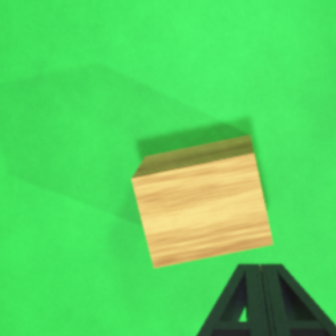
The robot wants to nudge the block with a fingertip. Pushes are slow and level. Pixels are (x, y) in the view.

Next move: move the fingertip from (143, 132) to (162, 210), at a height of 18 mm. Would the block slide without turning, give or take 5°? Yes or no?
No

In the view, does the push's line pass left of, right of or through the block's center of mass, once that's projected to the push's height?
Left of it

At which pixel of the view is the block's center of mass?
(204, 197)

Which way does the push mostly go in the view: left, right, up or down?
down
